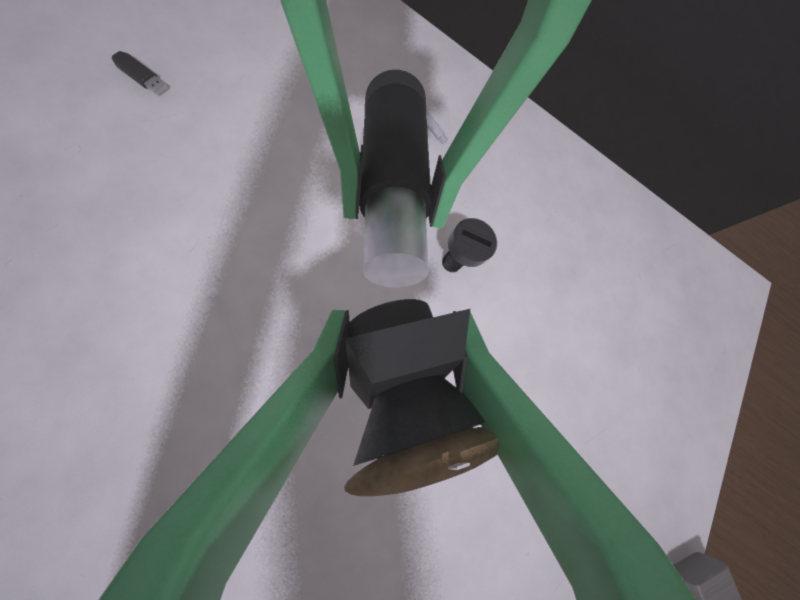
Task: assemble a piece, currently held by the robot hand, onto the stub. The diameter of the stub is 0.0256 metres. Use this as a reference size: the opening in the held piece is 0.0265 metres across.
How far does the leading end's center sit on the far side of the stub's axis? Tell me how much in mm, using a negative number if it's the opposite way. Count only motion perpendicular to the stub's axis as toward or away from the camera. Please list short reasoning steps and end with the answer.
Leading end at (388, 319), stub at (395, 271)
Gap along the axis ≈ 20.5 mm
Pushed straight on, it lands at (388, 270)
Its miss has a component of 1.6 px toward the camera
Scale that way ≈ 1.34 px/mm
Offset = 1.6 / 1.34 = 1.2 mm
Final answer: -1.2
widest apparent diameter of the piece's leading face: 86 px
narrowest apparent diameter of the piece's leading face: 31 px
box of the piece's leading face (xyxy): [346, 298, 429, 337]
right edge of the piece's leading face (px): (428, 308)
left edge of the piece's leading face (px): (346, 330)
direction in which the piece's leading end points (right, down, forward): [-0.29, -0.87, 0.40]
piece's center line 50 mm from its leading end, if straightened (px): (386, 477)
